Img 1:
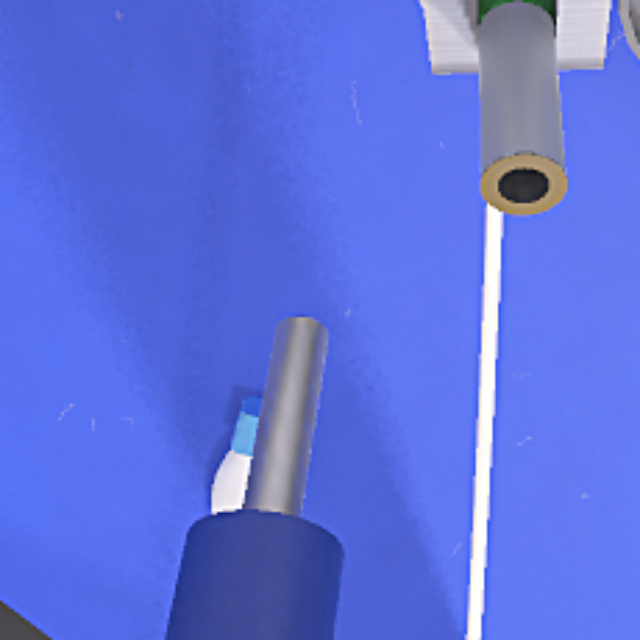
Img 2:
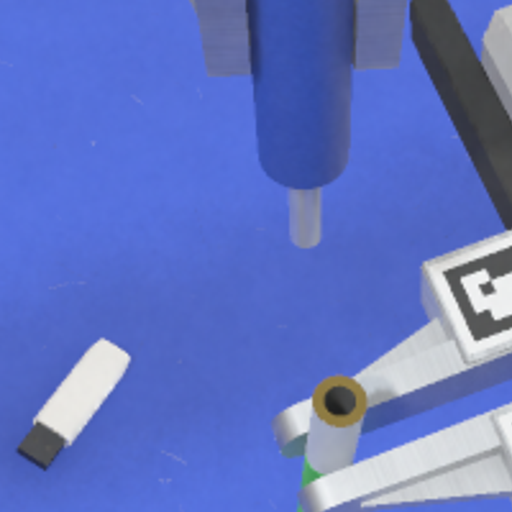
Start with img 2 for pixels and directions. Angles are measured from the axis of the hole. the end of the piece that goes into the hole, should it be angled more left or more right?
left
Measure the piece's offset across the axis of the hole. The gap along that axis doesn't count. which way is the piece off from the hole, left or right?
left
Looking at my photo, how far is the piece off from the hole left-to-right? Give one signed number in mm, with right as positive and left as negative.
-7 mm
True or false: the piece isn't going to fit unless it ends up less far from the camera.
True
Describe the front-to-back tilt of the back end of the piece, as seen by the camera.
Leaning away from the camera
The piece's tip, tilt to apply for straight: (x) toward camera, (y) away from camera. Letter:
y
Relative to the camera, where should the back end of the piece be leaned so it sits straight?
Toward the camera
